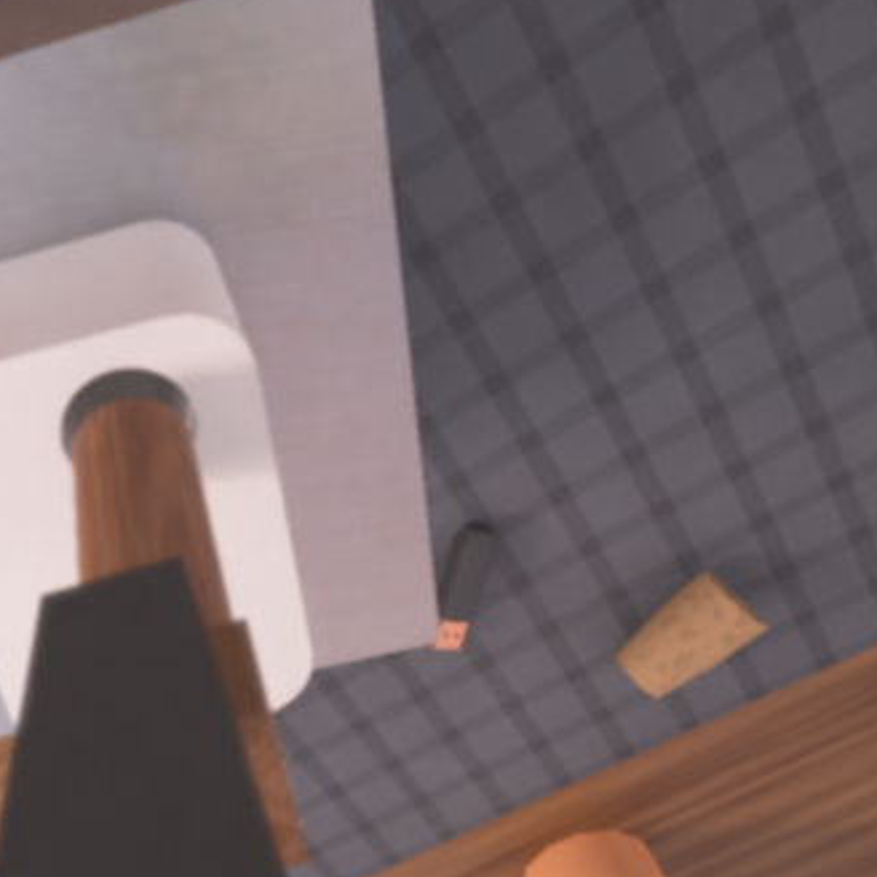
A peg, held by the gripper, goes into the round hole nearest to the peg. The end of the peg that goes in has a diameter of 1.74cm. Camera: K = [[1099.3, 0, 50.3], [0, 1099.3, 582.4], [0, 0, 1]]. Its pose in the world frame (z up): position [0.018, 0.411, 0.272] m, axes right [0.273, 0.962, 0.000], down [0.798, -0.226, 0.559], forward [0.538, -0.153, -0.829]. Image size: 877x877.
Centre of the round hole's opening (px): (128,431)
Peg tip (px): (132,453)
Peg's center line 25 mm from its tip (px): (146,552)
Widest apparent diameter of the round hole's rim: 138 px
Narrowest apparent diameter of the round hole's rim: 123 px
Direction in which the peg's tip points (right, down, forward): [-0.01, -0.59, 0.81]
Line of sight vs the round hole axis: 26.4°
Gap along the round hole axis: 4.3 mm
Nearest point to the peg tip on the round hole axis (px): (130,445)
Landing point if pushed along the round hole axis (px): (130,439)
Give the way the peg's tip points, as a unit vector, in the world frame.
[-0.04, 0.00, -1.00]
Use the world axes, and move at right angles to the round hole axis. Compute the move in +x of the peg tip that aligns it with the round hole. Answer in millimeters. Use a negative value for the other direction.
-1.3
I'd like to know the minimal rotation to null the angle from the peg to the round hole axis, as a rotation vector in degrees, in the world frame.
[0, -2, 0]
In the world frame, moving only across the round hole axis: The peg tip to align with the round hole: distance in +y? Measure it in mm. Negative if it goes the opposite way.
-0.1
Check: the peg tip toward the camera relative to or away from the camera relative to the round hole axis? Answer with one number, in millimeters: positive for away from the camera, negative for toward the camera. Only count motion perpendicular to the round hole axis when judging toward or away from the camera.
1.3
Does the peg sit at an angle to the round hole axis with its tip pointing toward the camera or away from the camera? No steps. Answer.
Toward
